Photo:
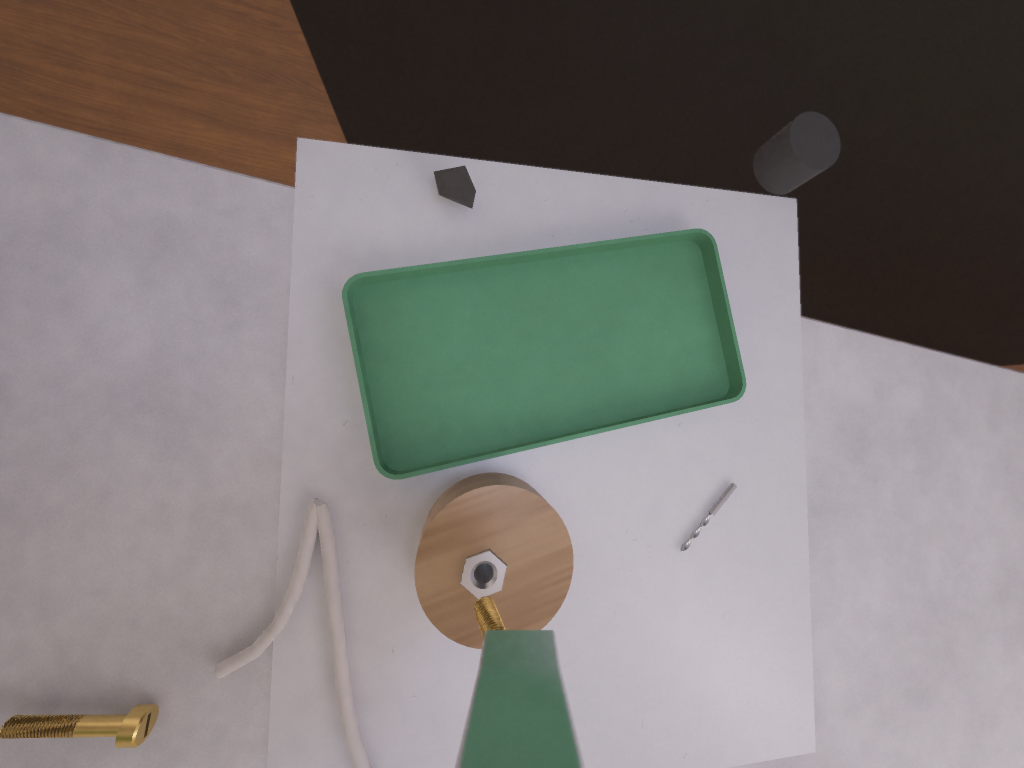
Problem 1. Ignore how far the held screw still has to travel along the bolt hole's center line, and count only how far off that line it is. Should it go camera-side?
No.
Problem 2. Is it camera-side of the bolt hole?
Yes.
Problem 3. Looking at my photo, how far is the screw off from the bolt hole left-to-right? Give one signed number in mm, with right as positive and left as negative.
-2.2 mm
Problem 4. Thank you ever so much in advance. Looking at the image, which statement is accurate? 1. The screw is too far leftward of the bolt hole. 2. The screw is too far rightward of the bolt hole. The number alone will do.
1
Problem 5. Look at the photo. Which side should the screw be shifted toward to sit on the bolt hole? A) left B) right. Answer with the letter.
B
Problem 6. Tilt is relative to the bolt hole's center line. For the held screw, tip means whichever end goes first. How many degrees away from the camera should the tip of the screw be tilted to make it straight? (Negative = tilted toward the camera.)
5°
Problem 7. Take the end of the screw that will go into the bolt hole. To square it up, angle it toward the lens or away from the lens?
Away from the lens
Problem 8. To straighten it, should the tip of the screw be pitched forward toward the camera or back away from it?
The tip should be pitched back away from the camera.
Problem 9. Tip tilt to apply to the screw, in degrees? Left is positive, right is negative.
-7°
